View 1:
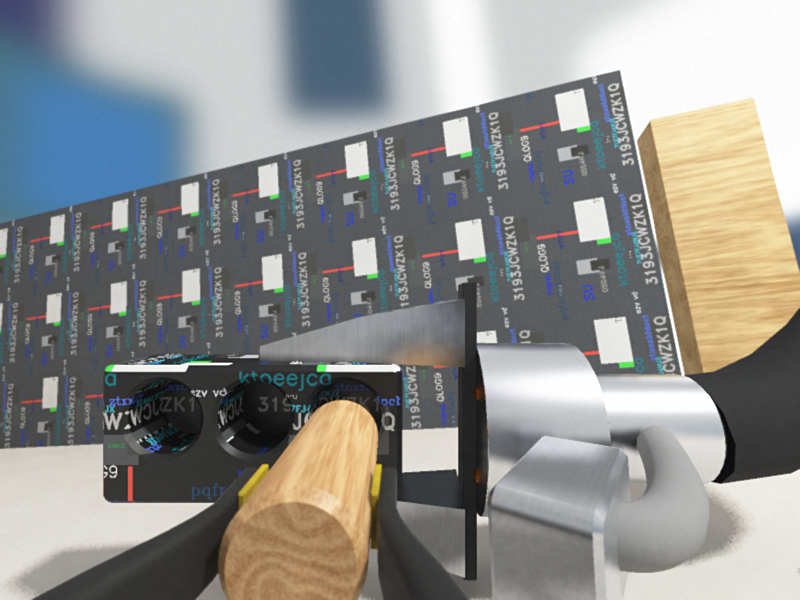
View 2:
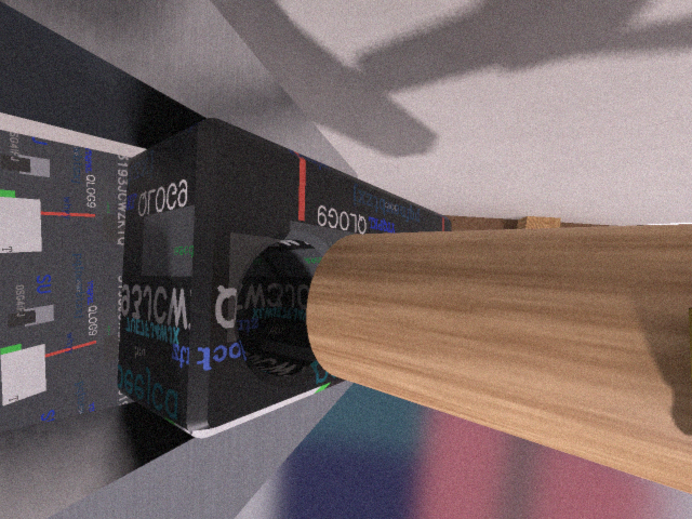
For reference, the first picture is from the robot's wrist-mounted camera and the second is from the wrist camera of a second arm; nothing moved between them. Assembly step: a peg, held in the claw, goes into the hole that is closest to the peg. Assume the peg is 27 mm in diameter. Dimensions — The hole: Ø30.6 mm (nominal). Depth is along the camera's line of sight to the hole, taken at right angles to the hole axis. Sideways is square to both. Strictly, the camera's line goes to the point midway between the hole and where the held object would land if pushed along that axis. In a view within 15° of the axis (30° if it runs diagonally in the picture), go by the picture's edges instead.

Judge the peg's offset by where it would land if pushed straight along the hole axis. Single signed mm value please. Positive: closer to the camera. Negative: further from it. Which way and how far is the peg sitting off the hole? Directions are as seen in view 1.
-1.0
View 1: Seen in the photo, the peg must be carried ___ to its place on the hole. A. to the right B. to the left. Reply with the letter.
B
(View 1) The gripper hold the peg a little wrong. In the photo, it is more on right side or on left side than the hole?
Right side
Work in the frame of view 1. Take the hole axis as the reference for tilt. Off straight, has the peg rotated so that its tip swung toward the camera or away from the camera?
Away from the camera
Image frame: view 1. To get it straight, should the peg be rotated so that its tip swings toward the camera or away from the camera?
Toward the camera
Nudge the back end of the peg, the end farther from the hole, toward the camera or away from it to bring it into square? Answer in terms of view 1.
Away from it
